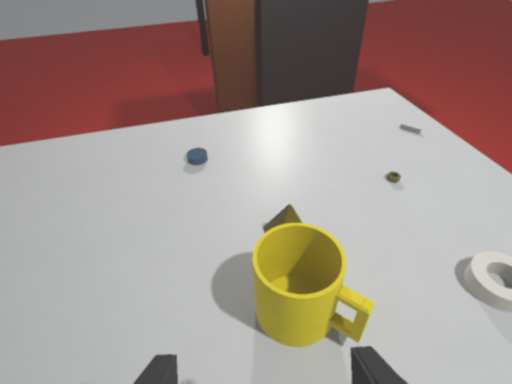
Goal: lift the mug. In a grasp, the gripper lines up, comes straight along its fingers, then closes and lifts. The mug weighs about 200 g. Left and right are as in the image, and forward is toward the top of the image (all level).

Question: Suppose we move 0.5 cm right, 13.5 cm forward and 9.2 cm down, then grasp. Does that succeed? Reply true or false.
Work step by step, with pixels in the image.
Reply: Open fingertips: (231, 250) and (306, 247)
Their height above the table: 7.6 cm
Way in: clear.
The fingers overlap it by 2.0 cm from their tips.
Width at the pads: 0.8 cm
Once gripped, the pads press on it about 15° from head-on.
Weight: about 200 g
Center of mass: (301, 291)
The pads can hold that.
Answer: true
